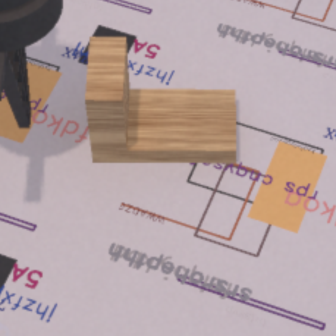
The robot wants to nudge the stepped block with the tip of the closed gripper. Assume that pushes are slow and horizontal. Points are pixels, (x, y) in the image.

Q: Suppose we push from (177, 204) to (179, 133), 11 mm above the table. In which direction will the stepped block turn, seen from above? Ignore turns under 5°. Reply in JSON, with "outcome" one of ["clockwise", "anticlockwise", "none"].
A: {"outcome": "anticlockwise"}
